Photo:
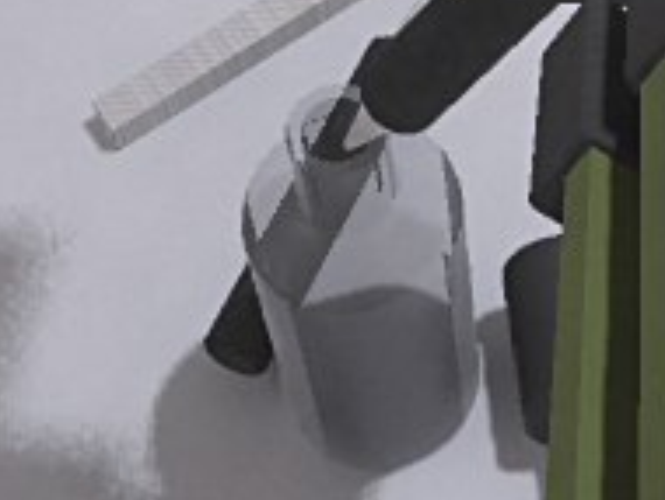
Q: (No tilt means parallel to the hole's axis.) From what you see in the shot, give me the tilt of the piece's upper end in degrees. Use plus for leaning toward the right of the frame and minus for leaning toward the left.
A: 26°
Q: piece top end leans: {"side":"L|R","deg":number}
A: {"side":"R","deg":26}
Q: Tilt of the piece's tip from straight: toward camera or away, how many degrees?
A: Away, 10°
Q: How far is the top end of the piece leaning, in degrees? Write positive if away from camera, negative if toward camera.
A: -10°
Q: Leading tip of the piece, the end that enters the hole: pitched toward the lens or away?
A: Away
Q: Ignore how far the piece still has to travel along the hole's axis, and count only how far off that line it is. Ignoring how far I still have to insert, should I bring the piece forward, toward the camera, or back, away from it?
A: I should bring it back.
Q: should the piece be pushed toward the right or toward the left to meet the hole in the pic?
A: toward the left
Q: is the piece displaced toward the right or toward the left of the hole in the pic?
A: toward the right
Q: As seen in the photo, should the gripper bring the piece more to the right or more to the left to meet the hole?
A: It should bring it more to the left.
